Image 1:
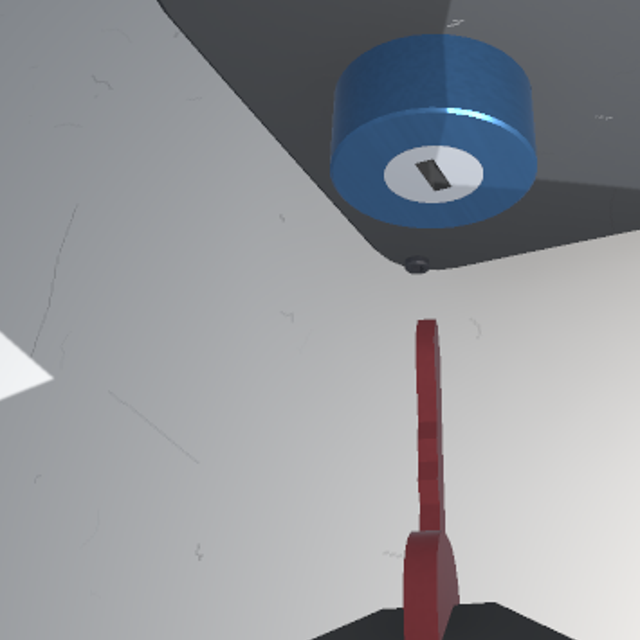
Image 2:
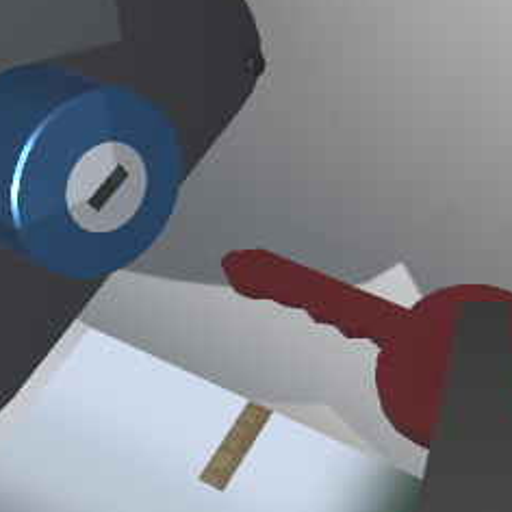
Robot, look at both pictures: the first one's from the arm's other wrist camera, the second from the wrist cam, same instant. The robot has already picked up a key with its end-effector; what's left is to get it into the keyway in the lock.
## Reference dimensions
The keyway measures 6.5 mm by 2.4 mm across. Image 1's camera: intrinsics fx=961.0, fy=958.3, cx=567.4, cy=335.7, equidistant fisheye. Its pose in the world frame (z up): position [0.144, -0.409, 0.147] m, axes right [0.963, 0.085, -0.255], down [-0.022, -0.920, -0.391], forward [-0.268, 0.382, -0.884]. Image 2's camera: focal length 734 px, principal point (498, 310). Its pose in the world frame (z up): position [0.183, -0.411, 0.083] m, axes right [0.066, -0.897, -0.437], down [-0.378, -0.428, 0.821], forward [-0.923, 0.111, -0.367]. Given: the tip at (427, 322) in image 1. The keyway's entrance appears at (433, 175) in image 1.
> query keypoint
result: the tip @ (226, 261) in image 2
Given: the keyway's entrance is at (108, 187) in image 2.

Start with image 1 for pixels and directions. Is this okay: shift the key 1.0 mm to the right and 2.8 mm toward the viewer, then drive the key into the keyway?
No. That move goes the wrong way. Twist the key 15 deg anticlockwise, as seen from its back end. Shift the key 1.0 mm to the right and 2.8 mm away from the viewer. Then push it straight in.
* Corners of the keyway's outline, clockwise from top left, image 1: (414, 163), (433, 158), (452, 187), (434, 191)
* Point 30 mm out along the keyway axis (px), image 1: (439, 407)
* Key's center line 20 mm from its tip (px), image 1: (431, 503)
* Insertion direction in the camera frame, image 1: [-0.08, -0.90, 0.42]
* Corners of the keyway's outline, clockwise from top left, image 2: (119, 163), (129, 174), (97, 212), (86, 201)
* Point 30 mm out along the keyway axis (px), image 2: (300, 267)
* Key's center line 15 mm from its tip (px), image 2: (332, 306)
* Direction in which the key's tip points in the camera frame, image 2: [-0.90, -0.36, 0.26]
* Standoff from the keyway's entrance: 21.3 mm
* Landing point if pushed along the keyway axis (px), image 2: (93, 205)
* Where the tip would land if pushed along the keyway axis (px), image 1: (425, 162)
